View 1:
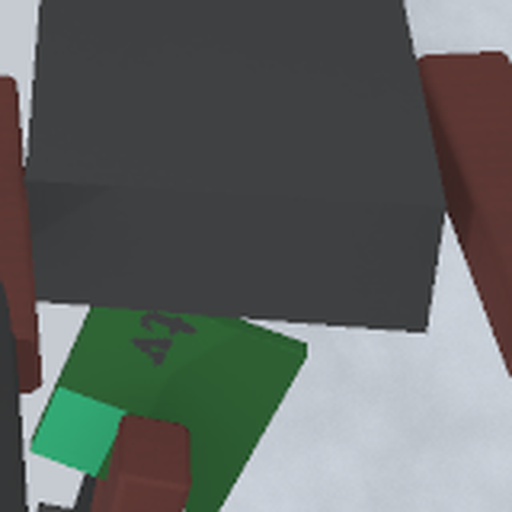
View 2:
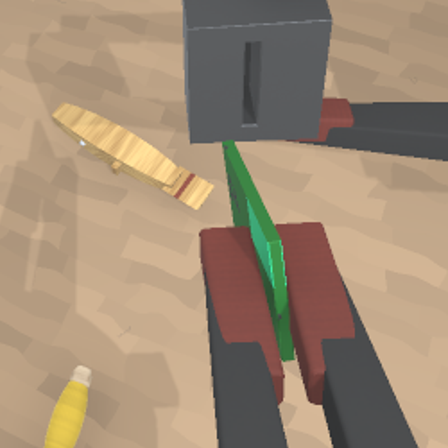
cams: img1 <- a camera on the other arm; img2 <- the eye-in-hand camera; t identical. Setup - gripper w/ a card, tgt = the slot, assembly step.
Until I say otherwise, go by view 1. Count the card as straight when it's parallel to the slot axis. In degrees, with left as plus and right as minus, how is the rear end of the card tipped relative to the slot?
+18°
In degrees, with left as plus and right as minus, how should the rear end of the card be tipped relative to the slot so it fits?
-18°
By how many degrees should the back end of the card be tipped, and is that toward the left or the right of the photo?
18°, toward the right.
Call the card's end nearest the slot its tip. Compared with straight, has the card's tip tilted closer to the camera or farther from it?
Farther from the camera.
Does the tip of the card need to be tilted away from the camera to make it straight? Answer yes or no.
no
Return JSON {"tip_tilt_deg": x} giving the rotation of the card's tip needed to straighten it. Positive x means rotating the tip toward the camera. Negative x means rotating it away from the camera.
{"tip_tilt_deg": 8}
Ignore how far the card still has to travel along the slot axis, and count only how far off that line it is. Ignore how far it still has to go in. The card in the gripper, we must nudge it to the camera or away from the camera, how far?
To the camera, 7 mm.
